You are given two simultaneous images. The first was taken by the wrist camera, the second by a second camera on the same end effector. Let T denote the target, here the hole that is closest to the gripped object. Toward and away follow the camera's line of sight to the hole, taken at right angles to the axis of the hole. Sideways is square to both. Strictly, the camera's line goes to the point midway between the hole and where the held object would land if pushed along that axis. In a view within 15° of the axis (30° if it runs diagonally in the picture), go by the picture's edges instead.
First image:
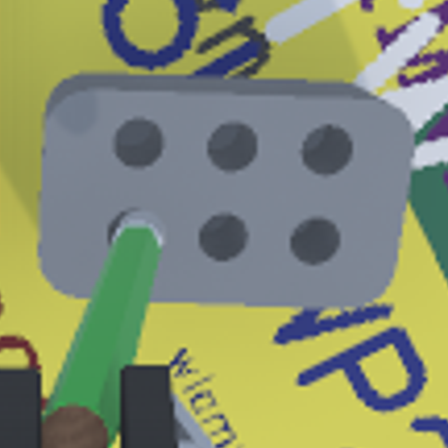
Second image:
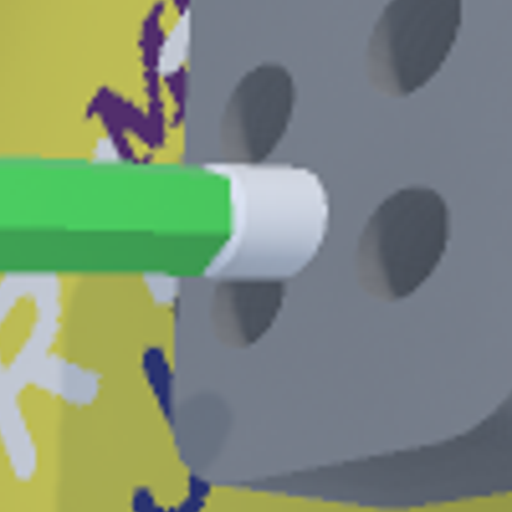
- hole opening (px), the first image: (131, 233)
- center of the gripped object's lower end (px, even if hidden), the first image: (141, 232)
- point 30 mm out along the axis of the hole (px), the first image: (144, 279)
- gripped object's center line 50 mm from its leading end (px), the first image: (114, 314)
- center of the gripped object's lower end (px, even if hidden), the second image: (294, 224)
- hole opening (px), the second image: (400, 244)
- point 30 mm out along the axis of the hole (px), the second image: (139, 174)
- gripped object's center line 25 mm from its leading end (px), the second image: (64, 216)
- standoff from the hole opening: 9.9 mm
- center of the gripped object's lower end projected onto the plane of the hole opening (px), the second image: (372, 245)
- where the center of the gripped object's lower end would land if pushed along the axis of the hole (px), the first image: (137, 219)
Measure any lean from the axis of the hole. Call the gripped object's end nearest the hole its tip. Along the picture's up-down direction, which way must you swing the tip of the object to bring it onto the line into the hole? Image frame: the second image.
Downward
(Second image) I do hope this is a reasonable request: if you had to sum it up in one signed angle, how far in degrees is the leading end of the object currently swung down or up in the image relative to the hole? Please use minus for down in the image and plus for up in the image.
+8°
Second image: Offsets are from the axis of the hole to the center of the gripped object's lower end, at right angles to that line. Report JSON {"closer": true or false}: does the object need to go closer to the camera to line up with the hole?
{"closer": true}
